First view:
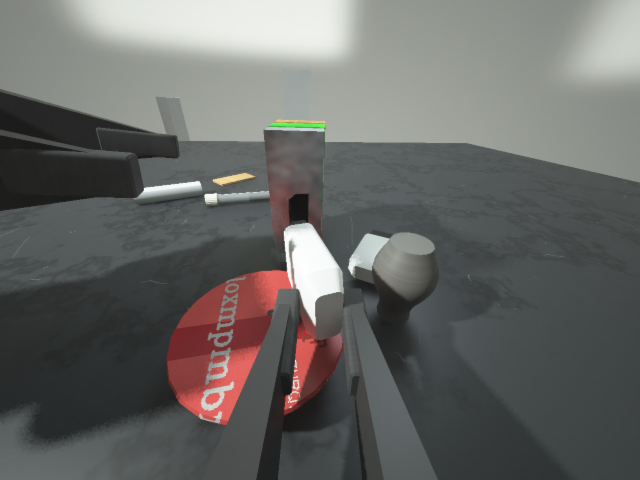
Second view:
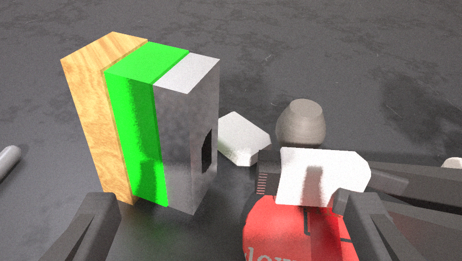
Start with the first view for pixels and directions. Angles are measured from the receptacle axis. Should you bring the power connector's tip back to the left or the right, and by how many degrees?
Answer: The right, 18°

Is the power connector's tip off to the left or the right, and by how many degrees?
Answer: The left, 18°

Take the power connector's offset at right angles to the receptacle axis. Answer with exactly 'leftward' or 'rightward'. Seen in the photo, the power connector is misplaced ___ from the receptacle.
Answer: rightward

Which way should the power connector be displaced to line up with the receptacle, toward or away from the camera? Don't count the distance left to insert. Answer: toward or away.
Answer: toward

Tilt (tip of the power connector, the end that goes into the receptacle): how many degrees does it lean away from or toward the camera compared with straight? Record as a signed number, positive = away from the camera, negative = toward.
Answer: 4°

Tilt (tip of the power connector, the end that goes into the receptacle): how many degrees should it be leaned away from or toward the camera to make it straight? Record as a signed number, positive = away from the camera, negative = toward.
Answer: -4°

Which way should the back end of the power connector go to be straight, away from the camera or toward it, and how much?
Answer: Away from the camera, 4 degrees.
